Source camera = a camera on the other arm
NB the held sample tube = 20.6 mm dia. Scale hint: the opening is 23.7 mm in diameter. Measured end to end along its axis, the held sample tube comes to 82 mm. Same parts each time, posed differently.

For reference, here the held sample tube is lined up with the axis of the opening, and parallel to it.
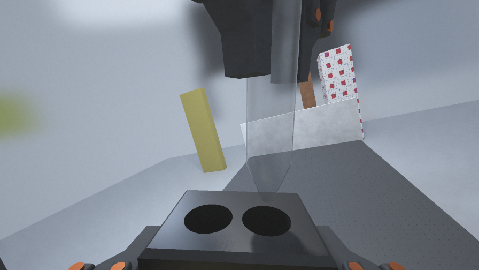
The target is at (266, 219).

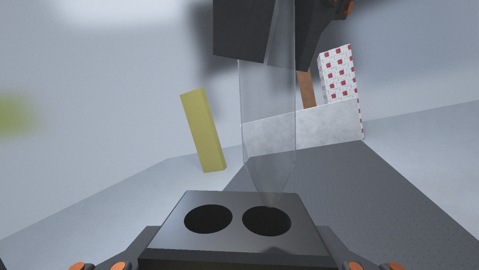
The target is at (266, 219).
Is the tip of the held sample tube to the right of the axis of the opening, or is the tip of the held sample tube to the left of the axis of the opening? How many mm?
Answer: 1.5 mm right

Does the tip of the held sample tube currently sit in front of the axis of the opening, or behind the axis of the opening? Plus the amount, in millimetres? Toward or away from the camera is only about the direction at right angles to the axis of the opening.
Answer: 11.6 mm in front

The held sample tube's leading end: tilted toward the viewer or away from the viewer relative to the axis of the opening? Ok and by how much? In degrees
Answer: 3° toward

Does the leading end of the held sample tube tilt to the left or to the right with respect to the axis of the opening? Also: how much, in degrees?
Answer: 4° right

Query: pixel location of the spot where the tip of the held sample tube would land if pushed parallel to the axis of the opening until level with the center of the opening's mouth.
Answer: (269, 236)

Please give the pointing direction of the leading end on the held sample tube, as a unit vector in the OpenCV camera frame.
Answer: [0.05, 0.99, 0.14]

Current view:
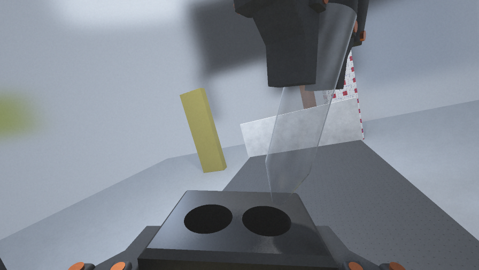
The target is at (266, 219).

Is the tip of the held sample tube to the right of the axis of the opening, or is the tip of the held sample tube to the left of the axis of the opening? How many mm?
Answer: 4.9 mm right

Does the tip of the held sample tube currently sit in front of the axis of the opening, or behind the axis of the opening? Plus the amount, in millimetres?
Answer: 2.2 mm behind

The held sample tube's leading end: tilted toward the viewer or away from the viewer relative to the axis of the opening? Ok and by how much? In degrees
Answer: 3° toward

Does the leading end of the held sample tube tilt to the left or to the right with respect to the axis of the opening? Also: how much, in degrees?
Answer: 11° left

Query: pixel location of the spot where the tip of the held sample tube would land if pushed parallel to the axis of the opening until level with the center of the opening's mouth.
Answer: (276, 217)

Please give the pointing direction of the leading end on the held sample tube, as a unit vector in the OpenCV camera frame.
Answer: [-0.20, 0.96, 0.19]

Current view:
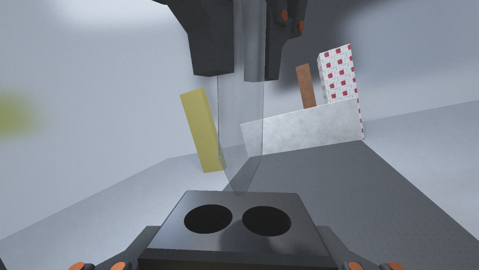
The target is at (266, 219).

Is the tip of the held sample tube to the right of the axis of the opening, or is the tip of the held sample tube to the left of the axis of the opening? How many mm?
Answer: 13.0 mm left

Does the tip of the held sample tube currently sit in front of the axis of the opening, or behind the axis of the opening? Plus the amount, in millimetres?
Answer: 2.3 mm behind

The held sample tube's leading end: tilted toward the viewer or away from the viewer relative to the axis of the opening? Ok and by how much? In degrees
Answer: 0°

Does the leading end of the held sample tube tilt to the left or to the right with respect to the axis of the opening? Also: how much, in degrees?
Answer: 0°

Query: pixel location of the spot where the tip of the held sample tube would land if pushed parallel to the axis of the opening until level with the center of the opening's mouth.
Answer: (239, 214)

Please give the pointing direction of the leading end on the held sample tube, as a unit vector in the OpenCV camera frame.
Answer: [0.00, 0.98, 0.20]

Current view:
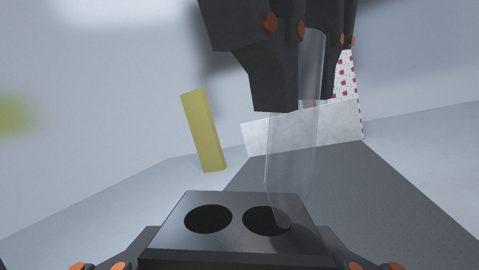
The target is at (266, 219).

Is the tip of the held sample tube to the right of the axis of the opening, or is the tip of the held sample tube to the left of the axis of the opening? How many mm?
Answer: 7.9 mm right

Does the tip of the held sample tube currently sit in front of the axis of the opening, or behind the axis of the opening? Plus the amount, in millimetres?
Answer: 4.0 mm in front

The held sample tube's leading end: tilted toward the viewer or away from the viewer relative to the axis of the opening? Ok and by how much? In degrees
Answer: 9° toward

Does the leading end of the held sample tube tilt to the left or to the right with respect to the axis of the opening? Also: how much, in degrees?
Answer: 2° left

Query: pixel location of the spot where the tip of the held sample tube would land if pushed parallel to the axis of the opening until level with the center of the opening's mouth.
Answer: (283, 226)

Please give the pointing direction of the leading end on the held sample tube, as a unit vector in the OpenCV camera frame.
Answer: [-0.08, 1.00, 0.05]
